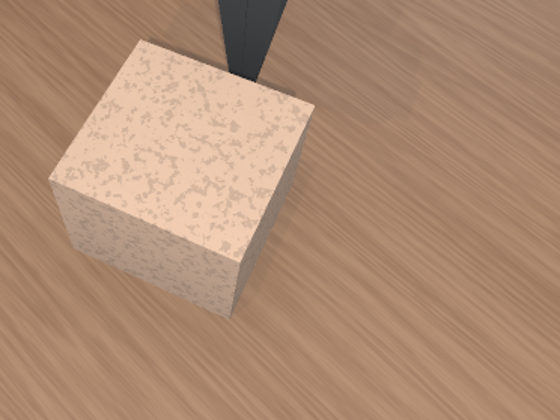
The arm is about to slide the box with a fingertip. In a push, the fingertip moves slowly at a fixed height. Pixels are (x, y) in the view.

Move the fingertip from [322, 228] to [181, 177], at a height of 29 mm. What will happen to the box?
It slides along with almost no turn.
